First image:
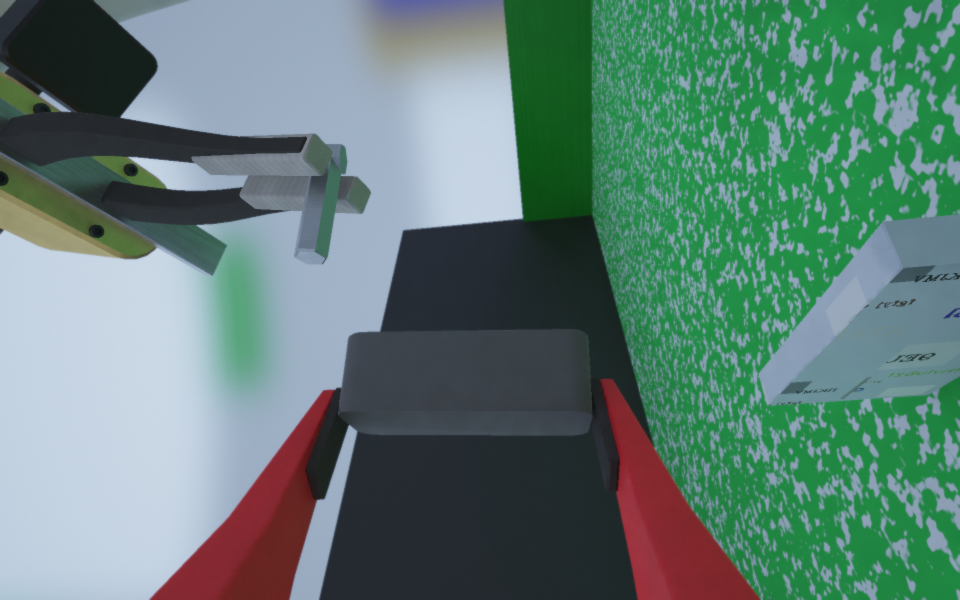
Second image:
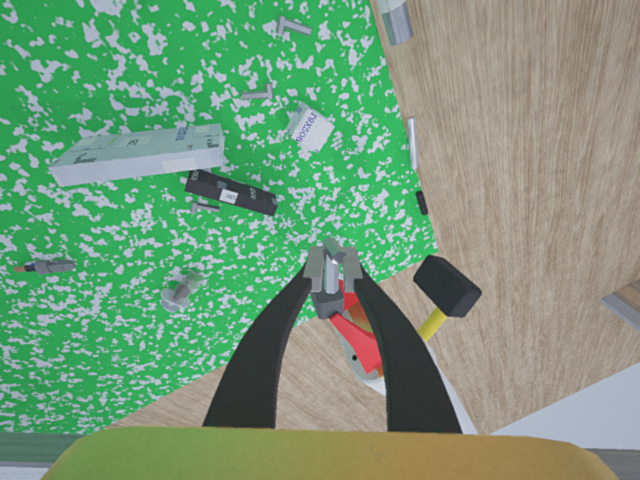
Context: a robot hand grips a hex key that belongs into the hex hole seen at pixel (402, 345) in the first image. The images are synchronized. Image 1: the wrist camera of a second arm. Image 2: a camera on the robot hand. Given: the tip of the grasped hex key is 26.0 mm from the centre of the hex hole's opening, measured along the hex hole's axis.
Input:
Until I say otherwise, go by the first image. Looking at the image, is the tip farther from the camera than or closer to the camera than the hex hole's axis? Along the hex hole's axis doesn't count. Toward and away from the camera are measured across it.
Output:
farther
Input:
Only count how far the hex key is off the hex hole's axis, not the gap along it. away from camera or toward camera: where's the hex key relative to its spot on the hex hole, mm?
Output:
away from camera, 16 mm
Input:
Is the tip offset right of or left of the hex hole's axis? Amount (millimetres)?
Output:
left, 23 mm
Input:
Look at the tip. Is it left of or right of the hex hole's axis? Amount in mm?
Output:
left, 23 mm
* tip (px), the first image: x=310, y=258
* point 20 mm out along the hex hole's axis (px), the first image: x=410, y=261
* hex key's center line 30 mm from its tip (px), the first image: x=327, y=159
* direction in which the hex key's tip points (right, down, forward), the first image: [-0.03, 0.90, -0.43]
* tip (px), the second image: x=331, y=289
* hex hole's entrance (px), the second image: x=330, y=290
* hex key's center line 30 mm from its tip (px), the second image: x=331, y=247
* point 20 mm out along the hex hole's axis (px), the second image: x=330, y=268
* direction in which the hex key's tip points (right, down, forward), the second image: [0.00, 0.84, 0.54]
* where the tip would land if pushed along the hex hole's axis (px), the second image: x=330, y=321
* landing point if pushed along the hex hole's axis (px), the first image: x=292, y=359
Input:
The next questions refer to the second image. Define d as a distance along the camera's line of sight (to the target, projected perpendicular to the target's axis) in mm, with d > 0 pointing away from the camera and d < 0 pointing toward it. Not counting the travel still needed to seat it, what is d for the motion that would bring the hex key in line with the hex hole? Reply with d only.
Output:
28
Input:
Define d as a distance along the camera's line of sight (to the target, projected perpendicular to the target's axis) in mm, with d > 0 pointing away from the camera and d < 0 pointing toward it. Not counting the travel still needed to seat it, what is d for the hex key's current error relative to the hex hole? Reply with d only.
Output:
-28
